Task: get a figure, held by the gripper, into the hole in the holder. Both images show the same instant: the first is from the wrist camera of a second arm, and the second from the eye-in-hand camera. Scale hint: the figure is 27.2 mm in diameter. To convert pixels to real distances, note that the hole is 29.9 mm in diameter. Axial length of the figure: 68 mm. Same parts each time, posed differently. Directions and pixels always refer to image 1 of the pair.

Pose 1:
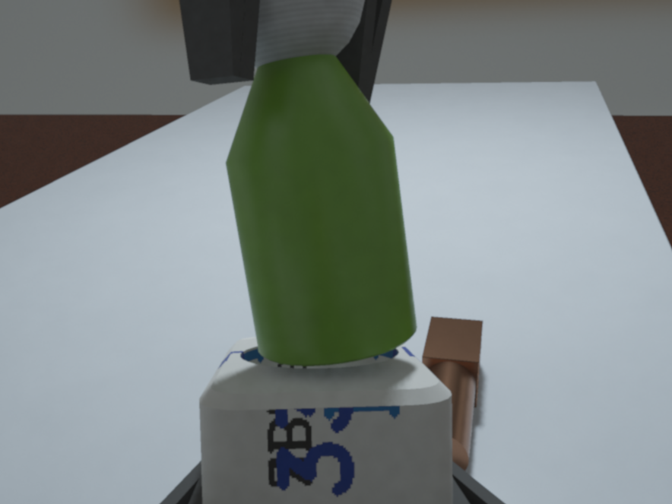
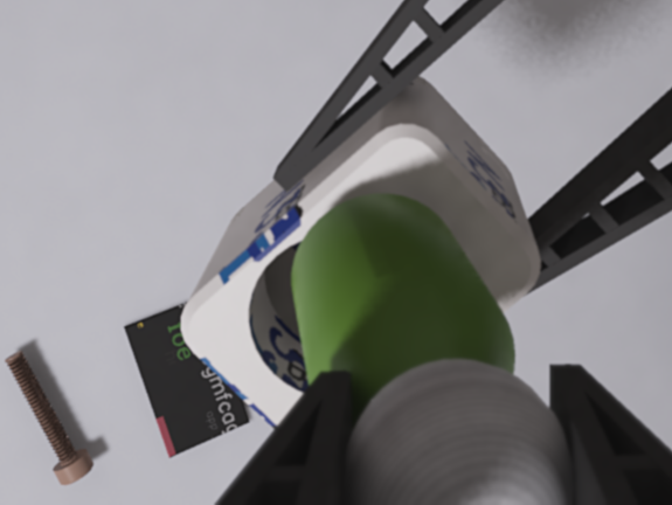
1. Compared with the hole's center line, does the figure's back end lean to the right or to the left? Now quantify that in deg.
left, 7.1°
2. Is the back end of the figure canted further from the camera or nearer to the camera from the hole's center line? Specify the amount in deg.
nearer, 8.1°
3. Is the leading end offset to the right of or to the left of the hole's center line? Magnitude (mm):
right, 3 mm
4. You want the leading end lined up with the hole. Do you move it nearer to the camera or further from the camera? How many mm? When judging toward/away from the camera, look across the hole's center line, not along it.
further, 11 mm
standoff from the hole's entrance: 4 mm

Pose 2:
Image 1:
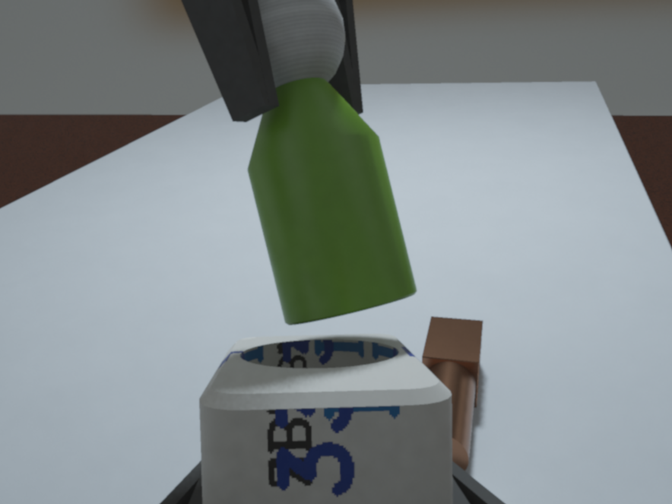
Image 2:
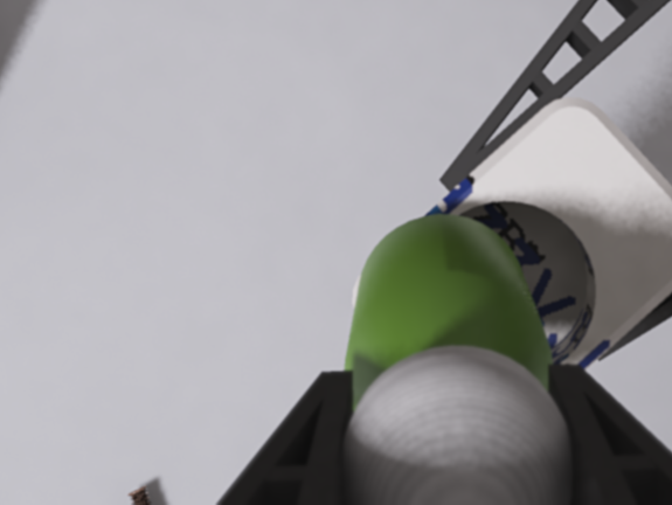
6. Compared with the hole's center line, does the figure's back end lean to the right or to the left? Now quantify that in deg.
left, 12.7°
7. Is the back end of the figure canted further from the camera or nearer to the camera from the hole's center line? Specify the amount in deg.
further, 3.2°
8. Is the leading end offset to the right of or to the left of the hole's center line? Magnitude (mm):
right, 6 mm
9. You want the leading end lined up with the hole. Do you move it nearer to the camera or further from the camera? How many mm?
nearer, 8 mm
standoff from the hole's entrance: 7 mm

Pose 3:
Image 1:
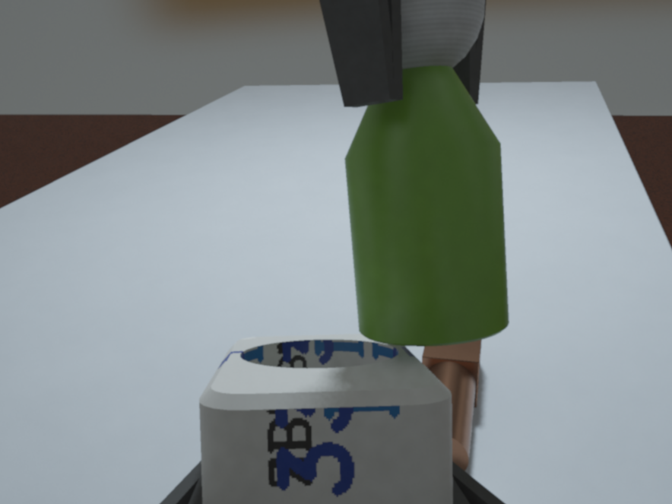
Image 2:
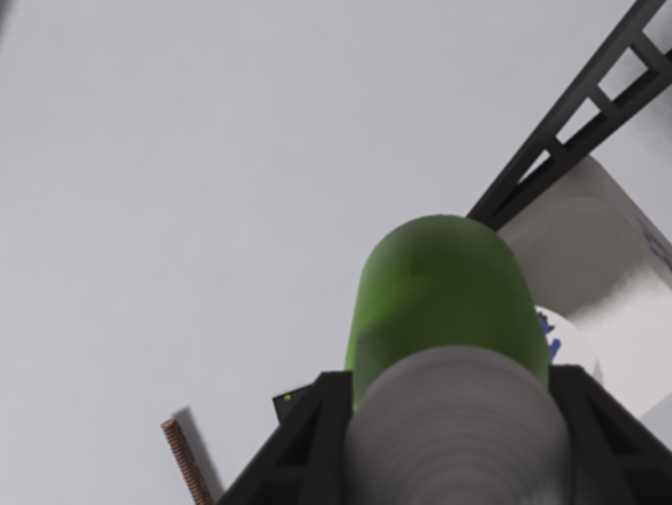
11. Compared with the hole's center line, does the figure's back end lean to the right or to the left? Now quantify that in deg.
left, 3.4°
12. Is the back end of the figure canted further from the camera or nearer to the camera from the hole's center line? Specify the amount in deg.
nearer, 5.8°
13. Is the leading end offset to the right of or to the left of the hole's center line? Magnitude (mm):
right, 21 mm
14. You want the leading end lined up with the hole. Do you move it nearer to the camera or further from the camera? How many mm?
0 mm
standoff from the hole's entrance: 5 mm

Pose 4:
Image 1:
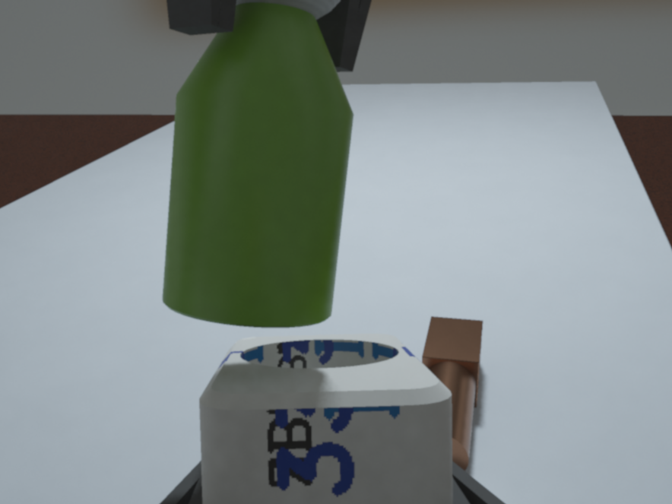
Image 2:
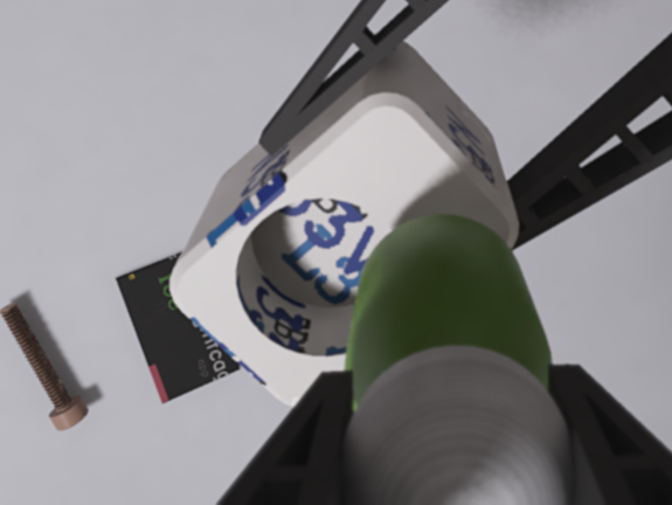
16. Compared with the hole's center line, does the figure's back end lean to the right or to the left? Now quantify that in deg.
right, 7.0°
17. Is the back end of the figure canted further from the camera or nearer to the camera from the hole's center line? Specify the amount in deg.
nearer, 5.6°
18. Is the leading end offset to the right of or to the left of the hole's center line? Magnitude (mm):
left, 12 mm
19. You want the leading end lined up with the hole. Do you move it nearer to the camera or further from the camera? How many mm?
further, 16 mm
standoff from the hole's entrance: 11 mm

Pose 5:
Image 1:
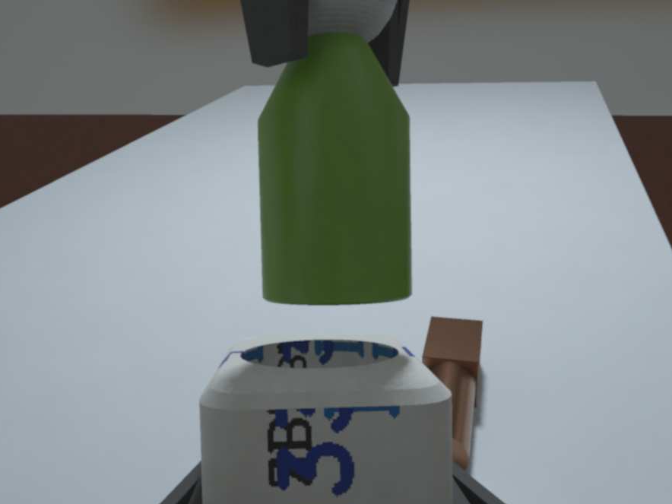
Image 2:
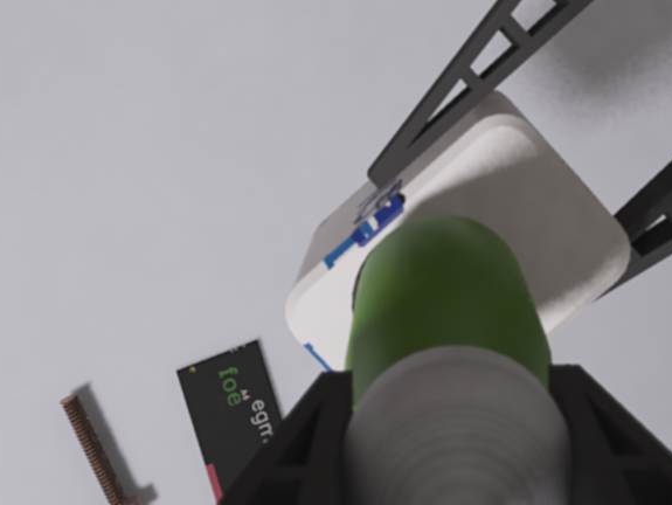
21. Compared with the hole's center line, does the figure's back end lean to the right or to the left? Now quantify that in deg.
0.0°
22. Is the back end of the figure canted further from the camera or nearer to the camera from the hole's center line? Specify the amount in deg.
0.0°
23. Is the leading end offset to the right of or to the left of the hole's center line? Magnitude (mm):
right, 3 mm
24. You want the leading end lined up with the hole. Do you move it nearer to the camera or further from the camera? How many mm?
further, 3 mm
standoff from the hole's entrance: 11 mm
